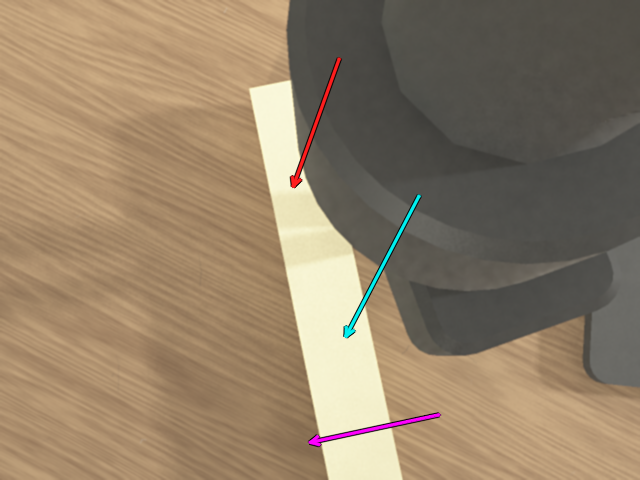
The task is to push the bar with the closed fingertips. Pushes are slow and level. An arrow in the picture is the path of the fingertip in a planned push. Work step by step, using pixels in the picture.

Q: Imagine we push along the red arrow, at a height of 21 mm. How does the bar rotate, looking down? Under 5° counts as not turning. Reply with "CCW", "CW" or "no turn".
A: Center of mass: (323, 280)
Path: (339, 58) to (293, 186)
Looking along the push, its line passes 22 mm right of the center of mass.
Pushing on the right turns it counterclockwise.
Answer: CCW
